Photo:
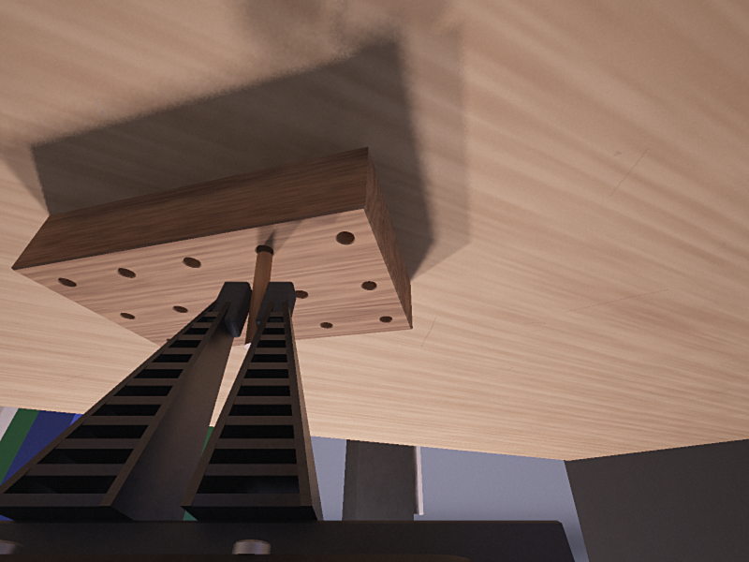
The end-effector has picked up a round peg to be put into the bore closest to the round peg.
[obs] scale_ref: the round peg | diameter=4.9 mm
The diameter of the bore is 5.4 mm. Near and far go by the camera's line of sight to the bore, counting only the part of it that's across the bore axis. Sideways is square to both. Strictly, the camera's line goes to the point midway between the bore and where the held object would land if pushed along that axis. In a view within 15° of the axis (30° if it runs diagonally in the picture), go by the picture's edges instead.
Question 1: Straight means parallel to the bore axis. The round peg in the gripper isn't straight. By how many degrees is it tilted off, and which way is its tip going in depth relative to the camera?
2°, tip away from the camera

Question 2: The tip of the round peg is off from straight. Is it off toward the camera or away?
away

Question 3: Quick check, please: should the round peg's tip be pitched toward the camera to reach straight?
Yes

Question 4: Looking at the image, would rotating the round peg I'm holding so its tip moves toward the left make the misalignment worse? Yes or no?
Yes

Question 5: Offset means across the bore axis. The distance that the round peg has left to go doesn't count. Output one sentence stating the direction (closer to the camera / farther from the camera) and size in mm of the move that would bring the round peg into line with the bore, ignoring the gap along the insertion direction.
Move it 2.1 mm closer to the camera.

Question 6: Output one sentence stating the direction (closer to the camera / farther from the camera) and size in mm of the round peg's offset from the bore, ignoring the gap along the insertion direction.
The round peg is 2.1 mm farther from the camera.

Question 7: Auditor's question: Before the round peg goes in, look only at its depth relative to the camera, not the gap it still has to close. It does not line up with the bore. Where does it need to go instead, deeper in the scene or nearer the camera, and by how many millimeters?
Nearer the camera, 2.1 mm
